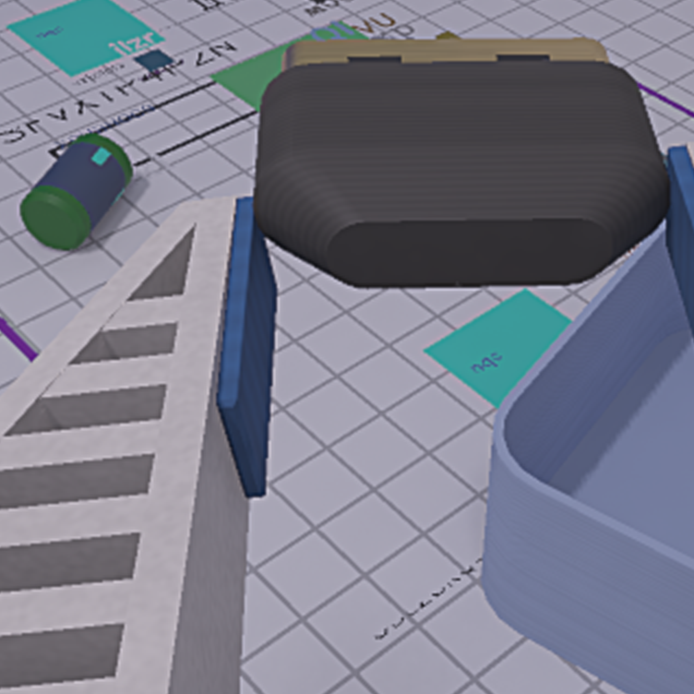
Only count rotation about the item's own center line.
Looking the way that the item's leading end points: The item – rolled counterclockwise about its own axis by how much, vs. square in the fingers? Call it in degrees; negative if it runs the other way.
-7.5
